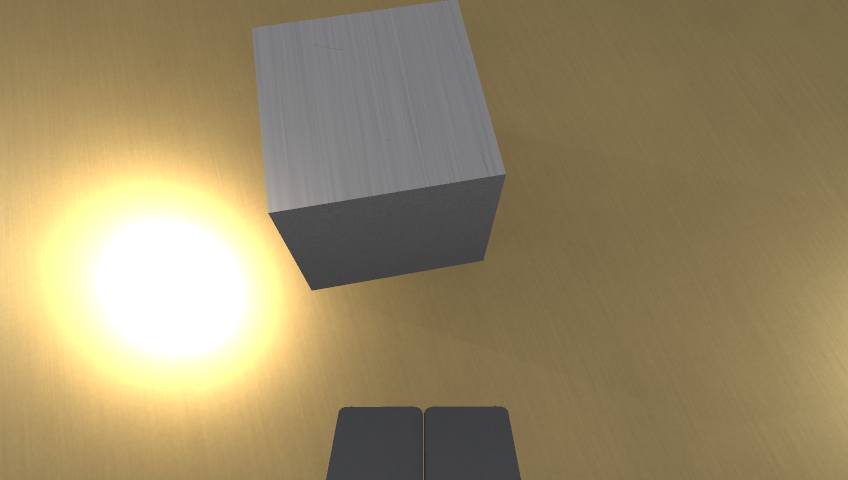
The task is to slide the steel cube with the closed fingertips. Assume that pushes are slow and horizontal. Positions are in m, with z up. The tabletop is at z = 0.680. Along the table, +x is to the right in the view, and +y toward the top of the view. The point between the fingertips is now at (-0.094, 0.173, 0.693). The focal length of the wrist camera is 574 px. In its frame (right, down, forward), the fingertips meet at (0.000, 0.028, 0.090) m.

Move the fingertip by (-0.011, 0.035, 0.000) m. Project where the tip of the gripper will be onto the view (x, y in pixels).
(362, 218)

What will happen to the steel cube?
It slides, and turns clockwise by about 10° (seen from above).
